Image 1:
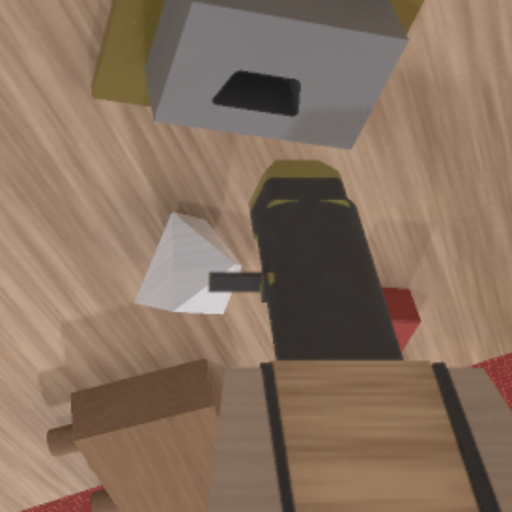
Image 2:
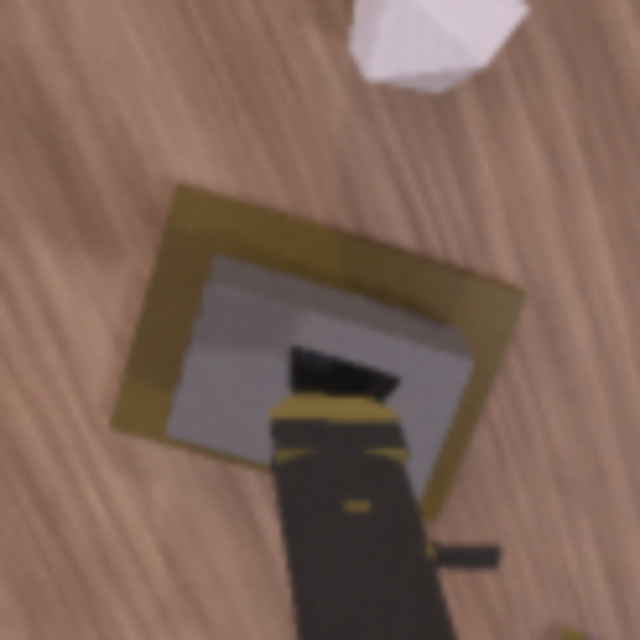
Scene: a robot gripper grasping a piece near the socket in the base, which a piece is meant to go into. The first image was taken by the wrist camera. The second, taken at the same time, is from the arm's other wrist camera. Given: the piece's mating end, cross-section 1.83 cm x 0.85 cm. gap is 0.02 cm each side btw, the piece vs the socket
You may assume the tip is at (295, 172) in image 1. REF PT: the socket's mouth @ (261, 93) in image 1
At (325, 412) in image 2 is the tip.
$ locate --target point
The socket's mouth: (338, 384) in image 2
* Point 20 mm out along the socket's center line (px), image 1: (280, 159)
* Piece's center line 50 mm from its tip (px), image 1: (336, 348)
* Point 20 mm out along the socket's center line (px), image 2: (345, 432)
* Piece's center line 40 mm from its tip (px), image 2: (366, 586)
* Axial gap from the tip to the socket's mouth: 2.03 cm
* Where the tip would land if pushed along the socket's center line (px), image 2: (320, 365)
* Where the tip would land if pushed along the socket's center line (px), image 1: (275, 105)
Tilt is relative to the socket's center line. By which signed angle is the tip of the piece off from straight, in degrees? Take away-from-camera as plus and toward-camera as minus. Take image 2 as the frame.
-11°
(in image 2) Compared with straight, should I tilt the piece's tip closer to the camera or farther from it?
Farther from the camera.
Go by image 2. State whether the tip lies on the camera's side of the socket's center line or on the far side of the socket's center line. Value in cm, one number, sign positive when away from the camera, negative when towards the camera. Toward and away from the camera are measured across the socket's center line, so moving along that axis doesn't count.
-0.37
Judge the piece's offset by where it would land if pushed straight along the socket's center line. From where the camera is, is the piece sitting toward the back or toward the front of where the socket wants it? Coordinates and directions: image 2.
front
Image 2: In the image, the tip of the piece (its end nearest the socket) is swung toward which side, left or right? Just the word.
left
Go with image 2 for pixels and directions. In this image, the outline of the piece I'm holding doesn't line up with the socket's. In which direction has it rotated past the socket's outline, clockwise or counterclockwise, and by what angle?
Counterclockwise, 14°.
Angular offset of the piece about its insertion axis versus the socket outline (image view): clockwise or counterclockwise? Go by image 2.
counterclockwise
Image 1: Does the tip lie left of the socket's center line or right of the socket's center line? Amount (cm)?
Right, 0.20 cm
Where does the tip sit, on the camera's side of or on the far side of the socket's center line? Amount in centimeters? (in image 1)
Far side, 0.40 cm
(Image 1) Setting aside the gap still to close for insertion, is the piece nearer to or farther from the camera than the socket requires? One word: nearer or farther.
farther
